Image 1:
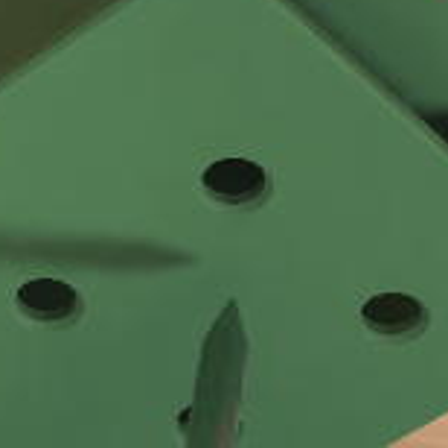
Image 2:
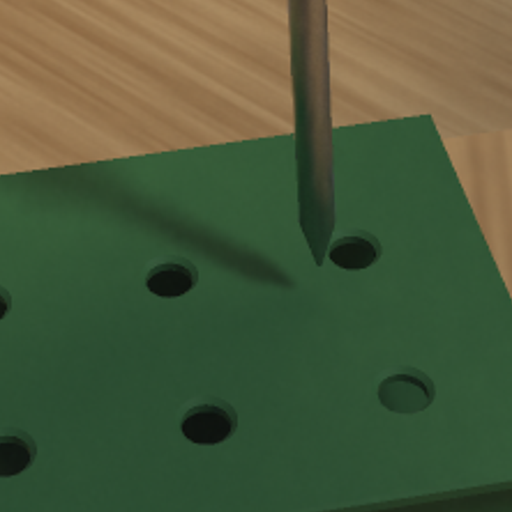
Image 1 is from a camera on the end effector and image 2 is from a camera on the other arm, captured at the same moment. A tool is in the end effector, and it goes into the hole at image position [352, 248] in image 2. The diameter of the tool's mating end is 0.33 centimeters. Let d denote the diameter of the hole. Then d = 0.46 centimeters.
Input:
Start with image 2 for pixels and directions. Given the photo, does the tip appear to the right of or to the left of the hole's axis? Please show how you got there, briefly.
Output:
Tip at (319, 264), hole at (352, 248)
Gap along the axis ≈ 4.1 mm
Pushed straight in, it lands at (318, 294)
Its miss has a component of 31.4 px left
Scale that way ≈ 10.56 px/mm
Offset = 31.4 / 10.56 = 3.0 mm
=> left

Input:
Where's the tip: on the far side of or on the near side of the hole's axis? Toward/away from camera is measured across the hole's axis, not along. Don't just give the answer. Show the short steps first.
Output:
Image 2: tip at (319, 264), hole at (352, 248)
Image 1: tip at (232, 300), hole at (233, 187)
Let g be the gap along the axis, d the offset away from image 2's camera, and s the offset to the right in image 2
s ≈ -3.0 mm
In image 2 it looks -1.7 mm out along the axis: 0.7 g + 0.72 d + 0.01 s = -1.7
In image 1 it looks 7.8 mm out along the axis: 0.71 g - 0.66 d - 0.26 s = 7.8
Solving: g = 4.1 mm, d = -6.3 mm
=> near side

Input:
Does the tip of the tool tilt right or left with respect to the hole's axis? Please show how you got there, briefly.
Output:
Tip at (319, 264)
20 mm back along its center line: (310, 80)
If it were straight, that would be at (327, 102)
The difference has a component of 18.9 px left
At about 11.74 px/mm, that's 18.9 / 11.74 = 1.6 mm
Its back end leans asin(1.6 / 20) = 5° that way, so its tip points right
=> right

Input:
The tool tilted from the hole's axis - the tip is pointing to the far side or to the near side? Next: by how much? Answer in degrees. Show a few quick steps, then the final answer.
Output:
If it were straight, the tool would be seen about 44° from end-on
It's seen about 53° from end-on
Its back end leans 53 - 44 = 9° to the far side, so its tip points to the near side
=> 9° to the near side

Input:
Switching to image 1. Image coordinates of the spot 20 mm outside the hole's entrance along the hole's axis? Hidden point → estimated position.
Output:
(244, 414)

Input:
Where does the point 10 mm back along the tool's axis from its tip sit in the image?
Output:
(217, 400)

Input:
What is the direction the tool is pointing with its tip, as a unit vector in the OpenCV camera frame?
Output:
[0.14, -0.46, 0.87]

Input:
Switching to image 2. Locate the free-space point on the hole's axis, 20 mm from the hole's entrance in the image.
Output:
(363, 92)

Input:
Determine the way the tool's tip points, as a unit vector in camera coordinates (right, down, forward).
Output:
[0.10, 0.82, 0.57]

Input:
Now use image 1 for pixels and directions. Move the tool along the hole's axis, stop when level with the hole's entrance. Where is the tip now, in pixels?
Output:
(230, 257)
